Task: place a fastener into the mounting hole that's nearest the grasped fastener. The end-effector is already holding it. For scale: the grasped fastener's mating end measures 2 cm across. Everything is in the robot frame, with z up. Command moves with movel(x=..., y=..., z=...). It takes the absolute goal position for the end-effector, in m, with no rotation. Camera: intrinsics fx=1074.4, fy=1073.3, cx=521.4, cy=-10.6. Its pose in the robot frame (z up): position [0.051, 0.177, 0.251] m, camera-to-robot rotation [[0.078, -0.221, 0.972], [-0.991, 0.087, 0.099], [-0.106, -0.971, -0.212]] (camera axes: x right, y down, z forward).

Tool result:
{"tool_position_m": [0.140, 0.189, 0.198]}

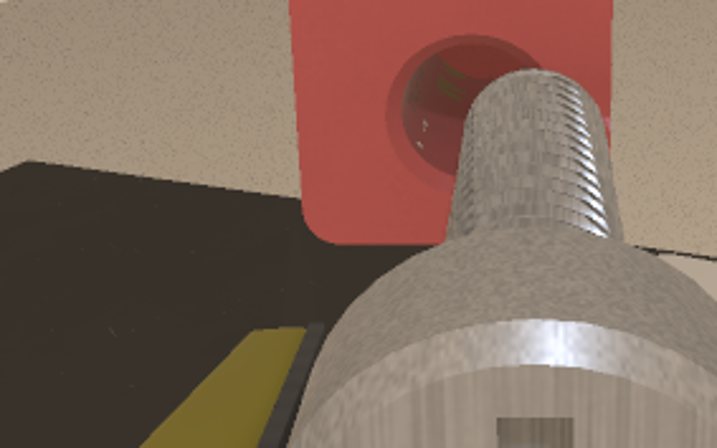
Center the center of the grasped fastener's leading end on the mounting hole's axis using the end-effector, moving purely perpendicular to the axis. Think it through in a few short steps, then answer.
Now at [0.140, 0.189, 0.198]
Move by [-0.001, 0.009, 0.002]
x: 0.140 - 0.001 = 0.139
y: 0.189 + 0.009 = 0.198
z: 0.198 + 0.002 = 0.200
So: movel(x=0.139, y=0.198, z=0.200)

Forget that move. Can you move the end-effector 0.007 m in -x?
movel(x=0.133, y=0.189, z=0.198)
